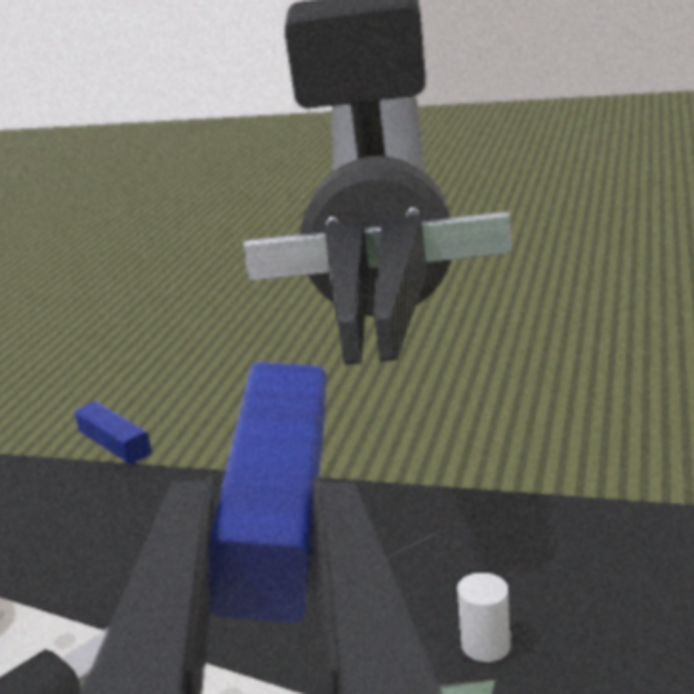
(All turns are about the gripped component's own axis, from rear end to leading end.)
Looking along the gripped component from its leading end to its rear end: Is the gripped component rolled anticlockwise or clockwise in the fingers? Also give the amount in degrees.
0 degrees
